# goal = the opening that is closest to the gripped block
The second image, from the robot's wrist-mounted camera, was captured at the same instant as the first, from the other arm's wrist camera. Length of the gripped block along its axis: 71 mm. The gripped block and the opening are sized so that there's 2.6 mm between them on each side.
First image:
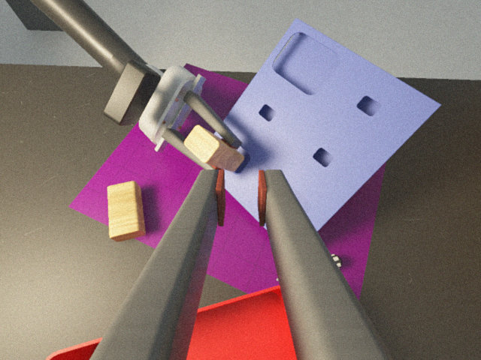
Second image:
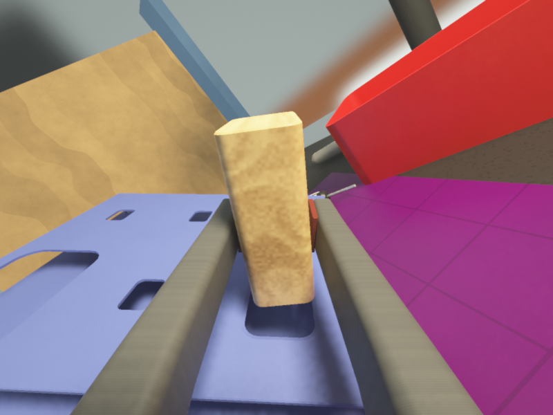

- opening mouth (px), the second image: (280, 297)
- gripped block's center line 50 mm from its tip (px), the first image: (210, 148)
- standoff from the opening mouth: 14.0 mm
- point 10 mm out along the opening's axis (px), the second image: (280, 282)
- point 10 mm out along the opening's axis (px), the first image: (230, 155)
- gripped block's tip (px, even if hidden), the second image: (283, 274)
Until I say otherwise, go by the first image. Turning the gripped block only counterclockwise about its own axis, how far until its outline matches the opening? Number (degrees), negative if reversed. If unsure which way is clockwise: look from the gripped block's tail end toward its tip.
-2
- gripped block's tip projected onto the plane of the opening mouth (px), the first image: (234, 157)
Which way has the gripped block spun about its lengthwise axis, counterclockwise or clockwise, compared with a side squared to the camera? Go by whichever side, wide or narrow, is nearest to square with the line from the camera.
clockwise
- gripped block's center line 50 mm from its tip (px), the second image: (268, 177)
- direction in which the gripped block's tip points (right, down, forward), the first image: [0.37, 0.12, 0.92]
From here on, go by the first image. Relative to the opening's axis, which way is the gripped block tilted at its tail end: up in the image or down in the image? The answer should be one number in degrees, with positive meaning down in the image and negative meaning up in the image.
-7
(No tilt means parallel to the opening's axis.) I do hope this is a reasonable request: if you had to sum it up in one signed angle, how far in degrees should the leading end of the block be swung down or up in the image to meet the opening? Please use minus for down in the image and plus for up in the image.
+7°
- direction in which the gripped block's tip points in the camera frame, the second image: [0.13, 0.89, 0.45]
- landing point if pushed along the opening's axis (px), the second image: (282, 295)
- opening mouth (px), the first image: (234, 156)
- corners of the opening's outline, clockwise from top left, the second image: (254, 269), (308, 270), (316, 337), (241, 334)
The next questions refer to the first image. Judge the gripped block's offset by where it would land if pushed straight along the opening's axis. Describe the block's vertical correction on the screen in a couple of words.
Move it up
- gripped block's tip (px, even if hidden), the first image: (229, 157)
